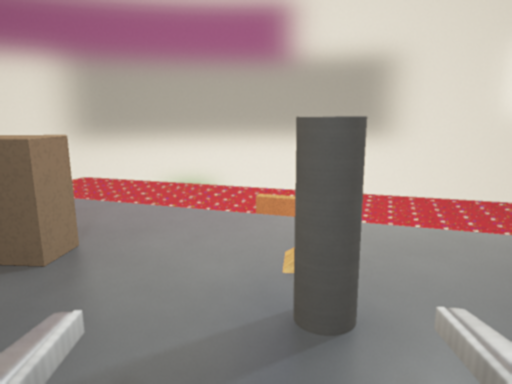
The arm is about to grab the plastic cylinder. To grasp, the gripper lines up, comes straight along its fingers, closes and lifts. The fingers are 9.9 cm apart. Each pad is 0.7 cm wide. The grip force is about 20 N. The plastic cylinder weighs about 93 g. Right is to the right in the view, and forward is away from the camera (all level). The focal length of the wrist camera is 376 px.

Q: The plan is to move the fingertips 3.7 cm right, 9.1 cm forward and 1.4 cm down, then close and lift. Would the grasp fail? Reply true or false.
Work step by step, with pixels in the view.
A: Open fingertips: (235, 251) and (422, 249)
Their height above the table: 4.1 cm
Way in: clear.
The fingers overlap it by 1.4 cm from their tips.
Width at the pads: 3.3 cm
Once gripped, the pads press on it about 15° from head-on.
Weight: about 93 g
Center of mass: (327, 223)
The pads can hold that.
Answer: false

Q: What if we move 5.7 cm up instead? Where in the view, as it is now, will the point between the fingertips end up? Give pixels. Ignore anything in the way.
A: (258, 111)

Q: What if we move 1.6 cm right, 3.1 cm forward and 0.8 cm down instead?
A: (301, 295)

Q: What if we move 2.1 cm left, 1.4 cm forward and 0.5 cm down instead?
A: (192, 311)

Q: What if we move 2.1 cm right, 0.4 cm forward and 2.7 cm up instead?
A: (334, 222)

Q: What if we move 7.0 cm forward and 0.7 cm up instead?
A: (258, 223)
